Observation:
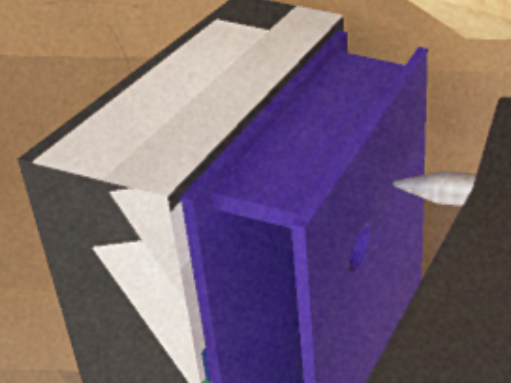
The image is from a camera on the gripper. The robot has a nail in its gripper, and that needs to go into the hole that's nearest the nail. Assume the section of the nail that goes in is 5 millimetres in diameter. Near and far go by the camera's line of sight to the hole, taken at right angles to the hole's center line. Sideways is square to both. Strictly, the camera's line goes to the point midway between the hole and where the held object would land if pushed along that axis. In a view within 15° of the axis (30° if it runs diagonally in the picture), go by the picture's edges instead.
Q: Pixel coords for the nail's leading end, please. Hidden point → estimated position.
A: (394, 183)

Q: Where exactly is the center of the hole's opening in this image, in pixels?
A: (360, 247)

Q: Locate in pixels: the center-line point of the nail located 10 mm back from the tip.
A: (456, 188)

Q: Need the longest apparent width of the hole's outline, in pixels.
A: 37

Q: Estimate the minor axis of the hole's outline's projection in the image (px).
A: 10

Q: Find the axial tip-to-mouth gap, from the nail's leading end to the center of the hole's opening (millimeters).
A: 3.4

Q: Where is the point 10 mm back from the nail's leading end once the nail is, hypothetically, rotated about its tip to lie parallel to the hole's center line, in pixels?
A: (453, 197)

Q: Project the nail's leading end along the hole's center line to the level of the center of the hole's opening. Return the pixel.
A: (374, 178)

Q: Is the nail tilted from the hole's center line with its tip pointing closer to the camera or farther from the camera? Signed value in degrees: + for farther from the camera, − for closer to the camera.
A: -3

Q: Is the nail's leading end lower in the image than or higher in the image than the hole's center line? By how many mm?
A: 10.2 mm higher

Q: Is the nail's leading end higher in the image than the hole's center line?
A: yes

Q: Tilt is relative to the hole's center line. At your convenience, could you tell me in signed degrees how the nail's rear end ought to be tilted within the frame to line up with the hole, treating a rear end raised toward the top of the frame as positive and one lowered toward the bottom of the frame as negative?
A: -8°

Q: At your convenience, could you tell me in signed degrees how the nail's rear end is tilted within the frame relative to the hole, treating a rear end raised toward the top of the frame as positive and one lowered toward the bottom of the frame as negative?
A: +8°
